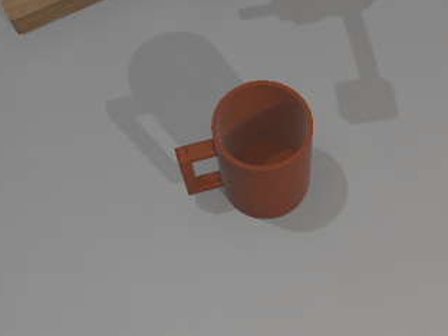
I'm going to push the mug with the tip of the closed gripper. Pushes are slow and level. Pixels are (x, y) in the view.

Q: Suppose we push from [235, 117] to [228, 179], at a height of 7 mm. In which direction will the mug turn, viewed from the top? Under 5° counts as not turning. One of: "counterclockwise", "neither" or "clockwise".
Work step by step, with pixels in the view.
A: In the view, it goes mostly down.
The center of mass is at [256, 158]. Projected to the push's height, it's at [258, 176].
The push's line passes left of the center of mass.
Pushing down, left of the center of mass, turns it counterclockwise.
Answer: counterclockwise
